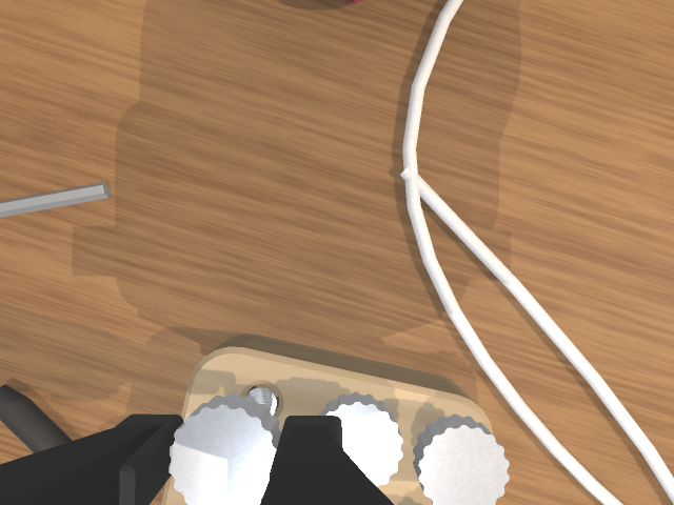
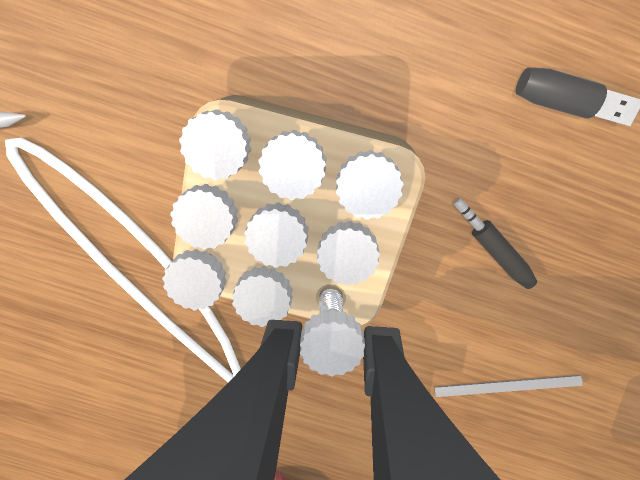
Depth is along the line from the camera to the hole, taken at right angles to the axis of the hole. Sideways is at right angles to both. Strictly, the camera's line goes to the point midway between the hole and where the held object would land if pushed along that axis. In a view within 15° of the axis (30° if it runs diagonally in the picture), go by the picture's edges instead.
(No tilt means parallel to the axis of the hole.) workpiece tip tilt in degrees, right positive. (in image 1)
3
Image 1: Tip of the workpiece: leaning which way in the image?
Right
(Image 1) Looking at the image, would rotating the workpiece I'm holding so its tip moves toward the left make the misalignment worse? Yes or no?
No
